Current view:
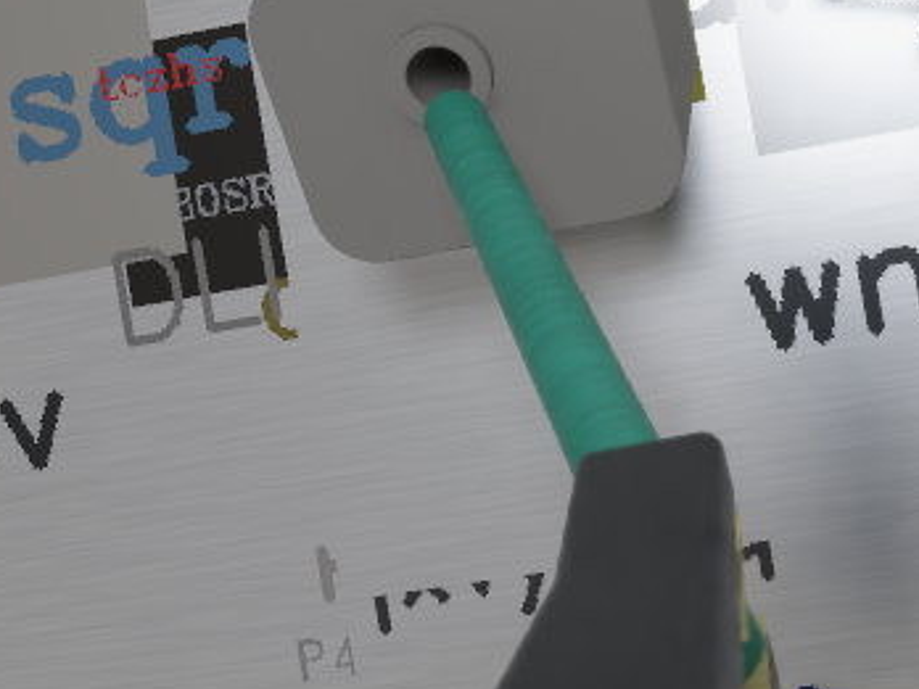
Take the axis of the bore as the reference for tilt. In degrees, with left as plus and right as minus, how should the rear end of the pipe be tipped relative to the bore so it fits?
+22°
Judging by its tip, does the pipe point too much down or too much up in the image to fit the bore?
up
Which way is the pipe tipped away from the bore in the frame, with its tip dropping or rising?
rising
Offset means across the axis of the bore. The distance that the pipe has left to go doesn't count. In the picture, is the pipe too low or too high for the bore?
It's too low in the picture.
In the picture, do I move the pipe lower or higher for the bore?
Move it higher in the picture.
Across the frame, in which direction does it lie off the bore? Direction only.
right
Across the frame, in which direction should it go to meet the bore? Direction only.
left
